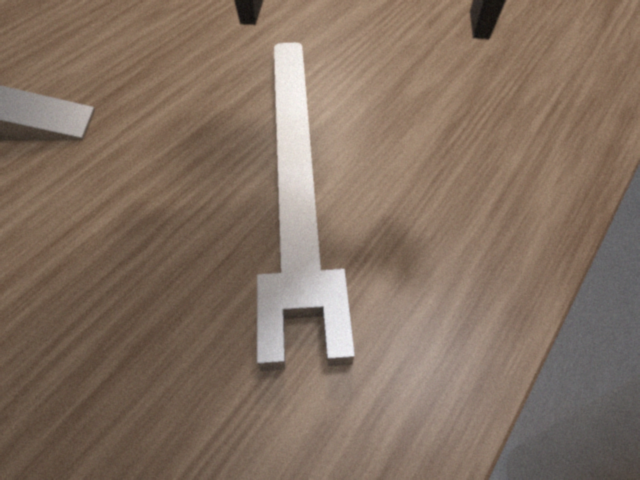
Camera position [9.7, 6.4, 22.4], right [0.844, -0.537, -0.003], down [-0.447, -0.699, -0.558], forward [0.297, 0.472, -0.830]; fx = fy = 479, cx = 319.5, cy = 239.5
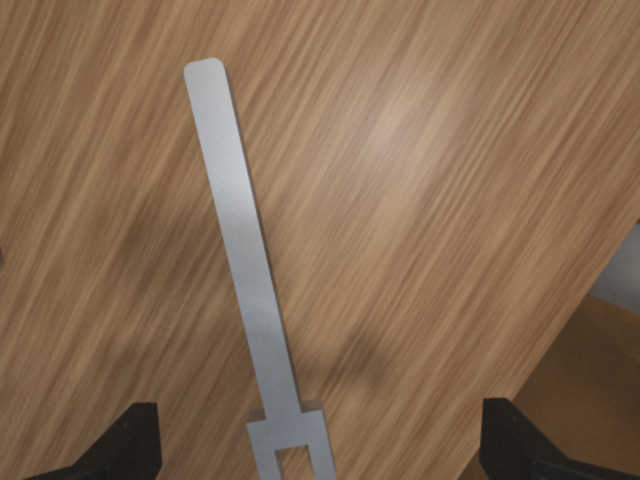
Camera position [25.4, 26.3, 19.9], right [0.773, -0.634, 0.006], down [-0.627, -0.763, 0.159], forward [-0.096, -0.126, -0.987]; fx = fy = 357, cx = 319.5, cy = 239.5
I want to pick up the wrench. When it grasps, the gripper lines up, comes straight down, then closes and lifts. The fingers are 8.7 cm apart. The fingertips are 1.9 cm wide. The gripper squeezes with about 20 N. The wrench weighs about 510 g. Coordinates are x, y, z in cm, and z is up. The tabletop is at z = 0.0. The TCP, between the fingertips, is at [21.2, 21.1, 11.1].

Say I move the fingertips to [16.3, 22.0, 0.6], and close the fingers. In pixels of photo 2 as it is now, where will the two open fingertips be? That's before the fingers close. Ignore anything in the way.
[167, 345] and [319, 343]

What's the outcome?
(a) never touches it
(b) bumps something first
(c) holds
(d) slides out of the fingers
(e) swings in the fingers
c
